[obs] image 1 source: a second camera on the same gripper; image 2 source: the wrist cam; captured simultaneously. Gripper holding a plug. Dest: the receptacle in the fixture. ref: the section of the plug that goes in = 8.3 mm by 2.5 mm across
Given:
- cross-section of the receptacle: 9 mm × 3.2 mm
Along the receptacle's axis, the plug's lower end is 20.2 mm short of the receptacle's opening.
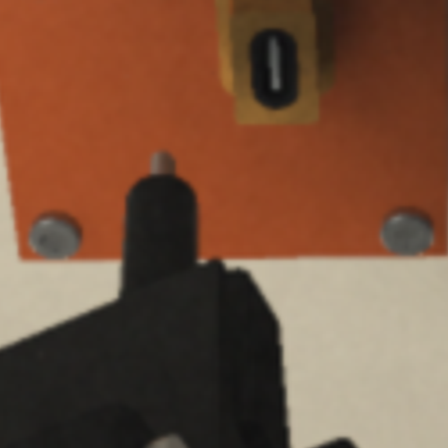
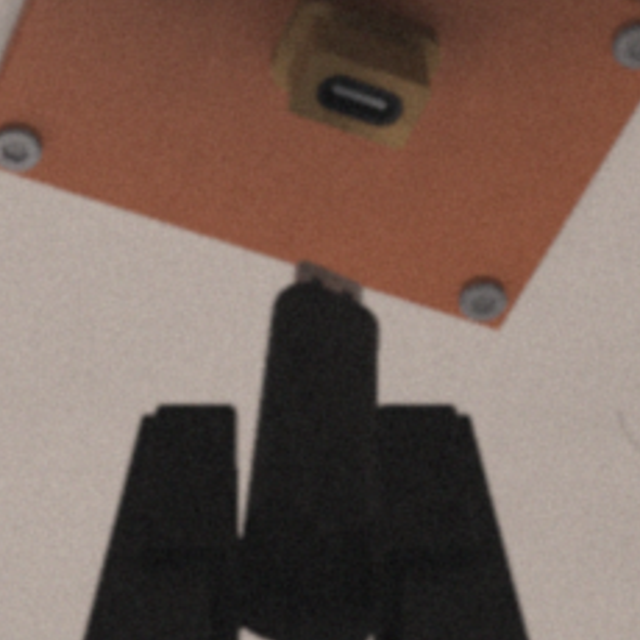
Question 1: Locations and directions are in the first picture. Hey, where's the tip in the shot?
(164, 184)
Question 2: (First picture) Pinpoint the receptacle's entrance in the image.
(274, 69)
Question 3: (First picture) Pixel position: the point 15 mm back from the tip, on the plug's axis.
(161, 270)
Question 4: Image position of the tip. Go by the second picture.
(328, 278)
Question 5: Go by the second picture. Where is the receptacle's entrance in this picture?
(360, 100)
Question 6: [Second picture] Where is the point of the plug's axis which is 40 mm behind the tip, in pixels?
(308, 541)
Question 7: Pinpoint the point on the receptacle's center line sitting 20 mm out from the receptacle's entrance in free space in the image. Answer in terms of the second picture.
(370, 203)
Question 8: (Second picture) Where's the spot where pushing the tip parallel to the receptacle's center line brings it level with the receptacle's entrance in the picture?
(322, 170)
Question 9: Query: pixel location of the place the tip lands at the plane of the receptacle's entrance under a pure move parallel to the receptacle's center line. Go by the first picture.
(176, 70)
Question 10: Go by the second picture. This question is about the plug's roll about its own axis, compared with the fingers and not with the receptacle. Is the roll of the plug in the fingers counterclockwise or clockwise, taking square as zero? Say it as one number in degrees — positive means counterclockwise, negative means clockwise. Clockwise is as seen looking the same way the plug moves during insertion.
-25
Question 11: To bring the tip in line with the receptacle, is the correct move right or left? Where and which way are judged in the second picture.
Right
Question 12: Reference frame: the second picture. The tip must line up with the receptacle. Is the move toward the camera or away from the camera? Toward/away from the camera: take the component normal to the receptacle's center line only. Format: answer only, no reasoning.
Toward
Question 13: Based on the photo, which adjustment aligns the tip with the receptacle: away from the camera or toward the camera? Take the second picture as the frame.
Toward
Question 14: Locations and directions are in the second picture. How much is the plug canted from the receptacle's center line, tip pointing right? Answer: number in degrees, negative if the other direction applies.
5
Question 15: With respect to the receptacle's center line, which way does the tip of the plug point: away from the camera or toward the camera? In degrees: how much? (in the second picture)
Away, 6 deg
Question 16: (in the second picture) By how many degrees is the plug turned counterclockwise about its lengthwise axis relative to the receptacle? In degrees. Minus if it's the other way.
-2
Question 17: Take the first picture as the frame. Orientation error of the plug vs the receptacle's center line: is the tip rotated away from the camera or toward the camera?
Away
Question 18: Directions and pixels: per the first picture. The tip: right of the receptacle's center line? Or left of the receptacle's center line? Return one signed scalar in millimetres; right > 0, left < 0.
-11
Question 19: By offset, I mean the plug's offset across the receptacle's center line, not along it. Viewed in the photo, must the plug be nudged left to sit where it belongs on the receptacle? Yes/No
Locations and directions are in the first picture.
No
